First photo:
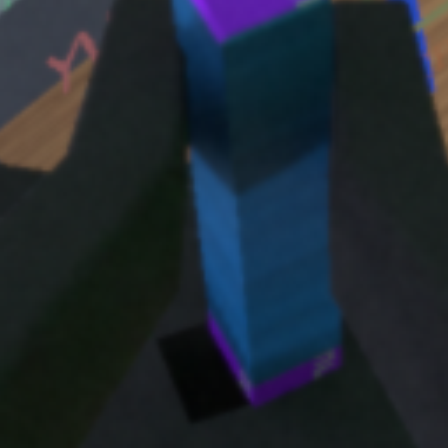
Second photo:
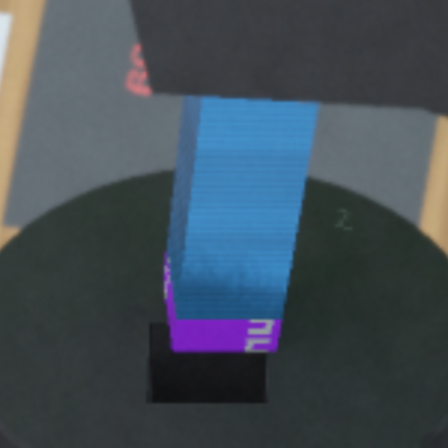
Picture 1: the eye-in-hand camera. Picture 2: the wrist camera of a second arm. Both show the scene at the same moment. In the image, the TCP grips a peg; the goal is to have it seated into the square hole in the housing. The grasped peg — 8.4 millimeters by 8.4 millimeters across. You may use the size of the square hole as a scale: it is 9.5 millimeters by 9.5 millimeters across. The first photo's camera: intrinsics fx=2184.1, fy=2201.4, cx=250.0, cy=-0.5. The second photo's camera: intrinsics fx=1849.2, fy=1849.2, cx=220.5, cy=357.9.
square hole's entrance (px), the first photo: (224, 364)
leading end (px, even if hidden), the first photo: (275, 350)
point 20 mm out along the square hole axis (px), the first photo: (208, 218)
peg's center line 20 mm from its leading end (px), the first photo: (266, 226)
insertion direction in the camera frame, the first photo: [0.05, 0.70, 0.71]
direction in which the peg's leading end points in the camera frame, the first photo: [0.04, 0.62, 0.78]
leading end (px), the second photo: (218, 319)
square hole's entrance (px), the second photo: (207, 362)
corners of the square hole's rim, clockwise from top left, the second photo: (150, 322), (266, 322), (268, 403), (146, 403)
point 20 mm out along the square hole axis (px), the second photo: (206, 159)
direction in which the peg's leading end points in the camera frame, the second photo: [-0.10, 0.72, 0.69]
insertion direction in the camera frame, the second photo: [0.00, 0.74, 0.67]
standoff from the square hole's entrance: 0.6 mm
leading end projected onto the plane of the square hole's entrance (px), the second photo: (218, 325)
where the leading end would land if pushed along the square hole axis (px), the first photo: (276, 355)

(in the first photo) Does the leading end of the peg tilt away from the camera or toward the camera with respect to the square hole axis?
away

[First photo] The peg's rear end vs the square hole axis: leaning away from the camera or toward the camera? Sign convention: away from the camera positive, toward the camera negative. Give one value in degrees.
-6

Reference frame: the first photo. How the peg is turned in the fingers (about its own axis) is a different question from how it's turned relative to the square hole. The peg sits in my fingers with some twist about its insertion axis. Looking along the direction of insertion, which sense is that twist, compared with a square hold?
Counterclockwise

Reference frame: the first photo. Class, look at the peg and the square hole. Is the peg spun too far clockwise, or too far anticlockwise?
anticlockwise

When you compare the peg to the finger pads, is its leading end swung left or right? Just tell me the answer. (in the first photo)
right

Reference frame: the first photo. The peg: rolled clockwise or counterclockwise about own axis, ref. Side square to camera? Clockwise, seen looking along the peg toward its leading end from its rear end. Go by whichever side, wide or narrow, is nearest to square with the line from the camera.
counterclockwise

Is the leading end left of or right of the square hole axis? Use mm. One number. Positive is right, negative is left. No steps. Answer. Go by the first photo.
4.5

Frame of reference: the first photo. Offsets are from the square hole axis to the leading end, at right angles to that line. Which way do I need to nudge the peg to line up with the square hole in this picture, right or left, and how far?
Left, 4.5 mm

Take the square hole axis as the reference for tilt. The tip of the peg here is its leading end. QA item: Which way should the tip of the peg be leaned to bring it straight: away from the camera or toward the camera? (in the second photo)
The tip should be leaned 2° toward the camera.

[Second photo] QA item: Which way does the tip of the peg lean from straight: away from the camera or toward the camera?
The tip leans 2° away from the camera.
